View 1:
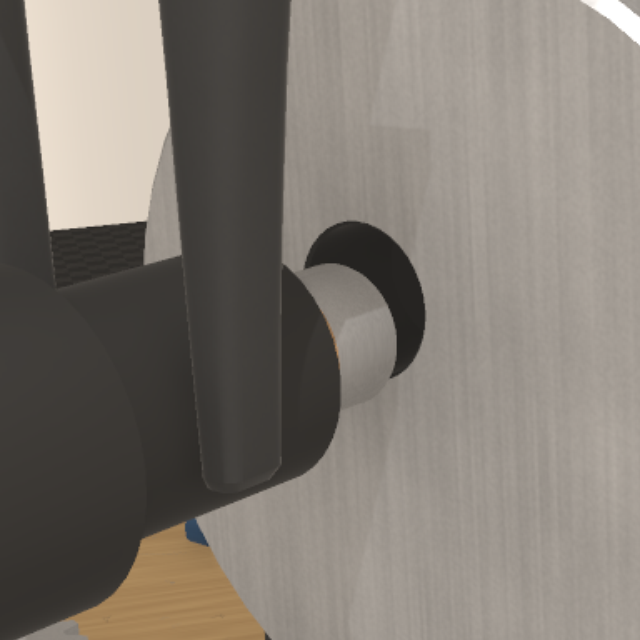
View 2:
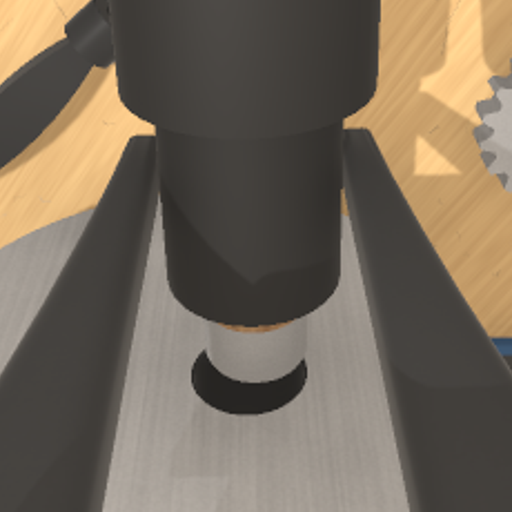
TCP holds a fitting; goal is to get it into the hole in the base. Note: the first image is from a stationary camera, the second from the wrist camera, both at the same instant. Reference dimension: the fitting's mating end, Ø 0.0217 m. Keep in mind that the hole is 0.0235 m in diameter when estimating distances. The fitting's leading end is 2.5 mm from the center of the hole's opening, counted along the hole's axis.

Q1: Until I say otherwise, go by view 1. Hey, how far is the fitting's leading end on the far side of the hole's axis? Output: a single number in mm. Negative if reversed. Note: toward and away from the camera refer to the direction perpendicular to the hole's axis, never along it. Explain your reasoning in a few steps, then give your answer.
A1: View 1: tip at (345, 332), hole at (362, 301)
View 2: tip at (256, 348), hole at (249, 371)
Let g be the gap along the axis, d the offset away from view 1's camera, and s the offset downward in view 1
s ≈ 3.5 mm
In view 1 it looks 3.9 mm out along the axis: 0.69 g + 0.72 d - 0.01 s = 3.9
In view 2 it looks 1.8 mm across the axis (right is positive): 0.95 d - 0.33 s = 1.8
Solving: g = 2.5 mm, d = 3.1 mm
So: 3.1
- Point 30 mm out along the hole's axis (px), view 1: (222, 348)
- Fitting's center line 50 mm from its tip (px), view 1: (97, 415)
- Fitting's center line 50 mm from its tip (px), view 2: (249, 143)
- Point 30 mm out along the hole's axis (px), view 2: (243, 254)
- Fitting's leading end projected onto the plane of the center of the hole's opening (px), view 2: (256, 357)
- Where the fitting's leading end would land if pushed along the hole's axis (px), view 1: (356, 328)
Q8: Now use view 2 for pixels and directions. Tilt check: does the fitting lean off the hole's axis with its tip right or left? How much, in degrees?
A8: 0°
